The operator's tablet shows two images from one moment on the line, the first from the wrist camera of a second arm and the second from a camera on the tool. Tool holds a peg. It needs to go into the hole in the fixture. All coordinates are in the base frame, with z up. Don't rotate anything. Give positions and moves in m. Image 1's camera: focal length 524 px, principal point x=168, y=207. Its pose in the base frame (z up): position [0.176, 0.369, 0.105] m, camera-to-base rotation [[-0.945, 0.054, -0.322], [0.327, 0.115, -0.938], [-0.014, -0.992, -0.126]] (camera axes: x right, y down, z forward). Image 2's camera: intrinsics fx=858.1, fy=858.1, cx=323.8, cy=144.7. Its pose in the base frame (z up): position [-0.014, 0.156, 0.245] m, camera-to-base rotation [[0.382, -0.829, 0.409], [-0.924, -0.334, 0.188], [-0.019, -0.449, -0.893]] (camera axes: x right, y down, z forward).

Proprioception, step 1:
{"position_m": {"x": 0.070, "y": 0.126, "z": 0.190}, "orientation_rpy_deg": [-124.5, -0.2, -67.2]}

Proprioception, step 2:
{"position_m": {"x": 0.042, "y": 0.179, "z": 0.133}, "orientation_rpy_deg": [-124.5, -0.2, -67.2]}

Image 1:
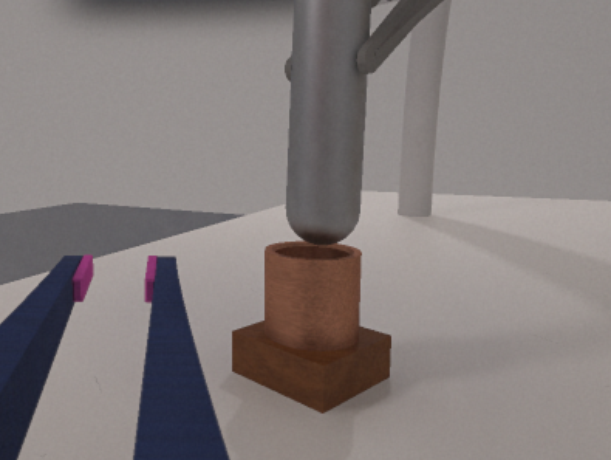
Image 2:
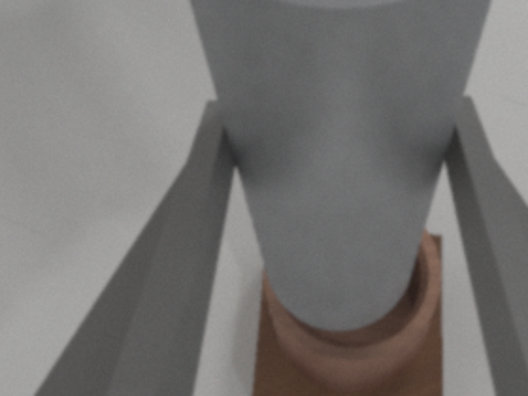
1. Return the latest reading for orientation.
[-124.5, -0.2, -67.2]
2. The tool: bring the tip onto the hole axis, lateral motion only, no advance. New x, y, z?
{"x": 0.045, "y": 0.177, "z": 0.133}
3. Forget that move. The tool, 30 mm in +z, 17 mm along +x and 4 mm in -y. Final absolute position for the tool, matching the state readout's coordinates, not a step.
{"x": 0.059, "y": 0.175, "z": 0.163}
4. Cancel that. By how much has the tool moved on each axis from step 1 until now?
{"x": -0.028, "y": 0.053, "z": -0.057}
